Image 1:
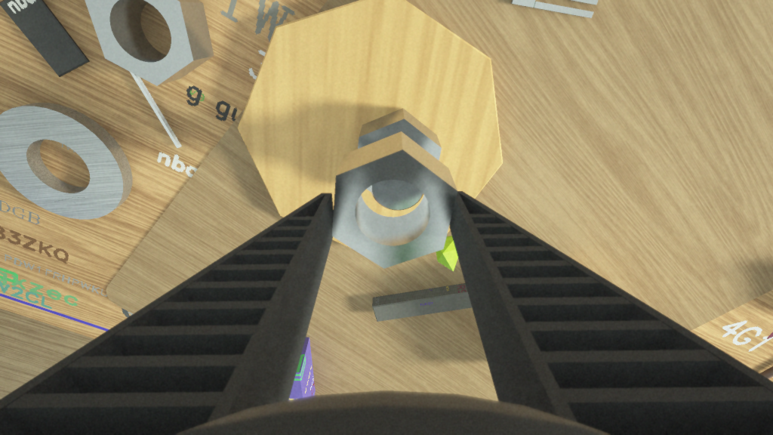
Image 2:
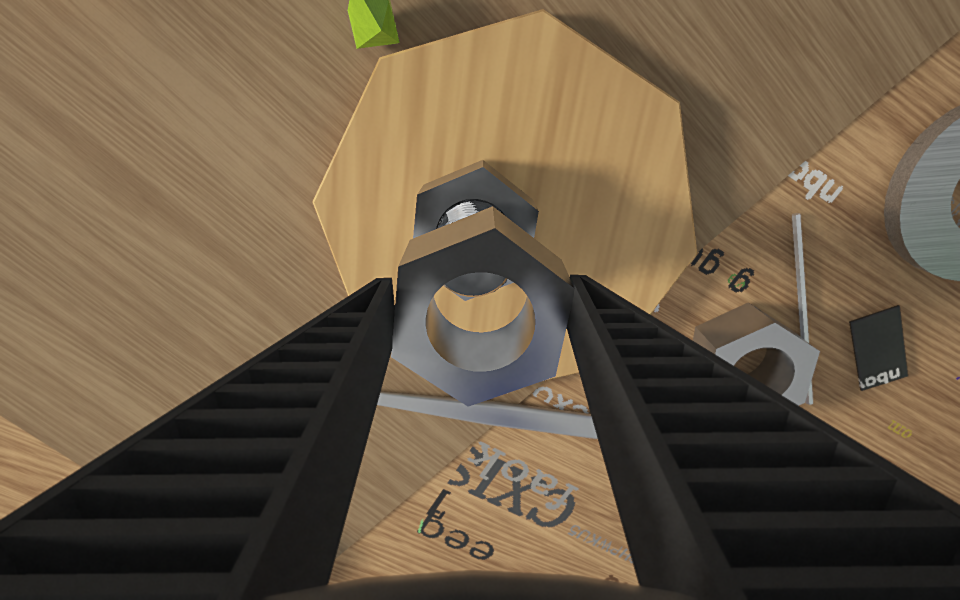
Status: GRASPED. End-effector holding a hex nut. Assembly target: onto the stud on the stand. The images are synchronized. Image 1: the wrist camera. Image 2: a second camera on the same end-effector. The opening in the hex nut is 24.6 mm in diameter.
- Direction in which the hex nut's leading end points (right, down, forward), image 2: [0.00, -0.39, 0.92]
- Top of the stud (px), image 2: x=472, y=259
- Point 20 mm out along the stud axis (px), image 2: x=471, y=283
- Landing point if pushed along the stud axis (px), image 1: x=392, y=176
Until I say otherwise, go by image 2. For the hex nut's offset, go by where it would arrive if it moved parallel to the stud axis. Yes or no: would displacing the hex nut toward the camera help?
Yes
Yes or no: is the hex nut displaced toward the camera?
No
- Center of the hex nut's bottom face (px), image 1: x=392, y=188
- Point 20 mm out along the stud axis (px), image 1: x=398, y=210
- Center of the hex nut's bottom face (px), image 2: x=480, y=290
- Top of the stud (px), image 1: x=397, y=186
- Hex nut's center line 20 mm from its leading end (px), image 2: x=480, y=323
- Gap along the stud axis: 12 mm
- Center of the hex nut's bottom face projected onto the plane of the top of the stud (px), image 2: x=480, y=275
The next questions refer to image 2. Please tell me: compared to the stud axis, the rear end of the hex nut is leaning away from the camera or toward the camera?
Away
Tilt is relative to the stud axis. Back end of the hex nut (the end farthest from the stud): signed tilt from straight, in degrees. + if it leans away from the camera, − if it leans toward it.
2°
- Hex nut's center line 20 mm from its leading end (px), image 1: x=392, y=213
